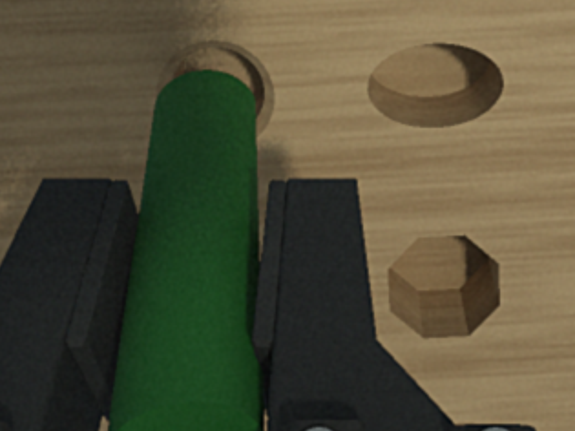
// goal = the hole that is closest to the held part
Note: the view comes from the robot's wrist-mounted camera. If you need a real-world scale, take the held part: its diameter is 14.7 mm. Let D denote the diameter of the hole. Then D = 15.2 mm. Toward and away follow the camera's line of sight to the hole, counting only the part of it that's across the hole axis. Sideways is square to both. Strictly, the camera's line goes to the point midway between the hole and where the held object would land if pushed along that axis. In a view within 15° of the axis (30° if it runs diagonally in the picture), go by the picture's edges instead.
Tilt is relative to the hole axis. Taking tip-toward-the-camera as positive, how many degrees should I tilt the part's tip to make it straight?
-12 degrees
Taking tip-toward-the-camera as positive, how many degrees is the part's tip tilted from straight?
12 degrees
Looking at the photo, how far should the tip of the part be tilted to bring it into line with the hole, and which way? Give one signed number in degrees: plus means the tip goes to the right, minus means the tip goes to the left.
14°
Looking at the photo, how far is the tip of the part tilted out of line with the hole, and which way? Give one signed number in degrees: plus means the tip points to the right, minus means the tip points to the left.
-14°
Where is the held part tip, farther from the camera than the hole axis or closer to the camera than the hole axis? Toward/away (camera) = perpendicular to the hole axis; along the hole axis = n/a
Closer
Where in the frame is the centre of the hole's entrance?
[215, 97]
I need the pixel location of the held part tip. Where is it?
[205, 109]
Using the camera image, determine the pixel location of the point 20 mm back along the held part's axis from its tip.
[199, 220]
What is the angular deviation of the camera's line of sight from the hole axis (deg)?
26
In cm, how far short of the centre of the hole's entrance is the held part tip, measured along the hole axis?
0.78 cm
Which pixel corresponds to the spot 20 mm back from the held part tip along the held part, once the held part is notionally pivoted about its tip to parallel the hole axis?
[172, 181]
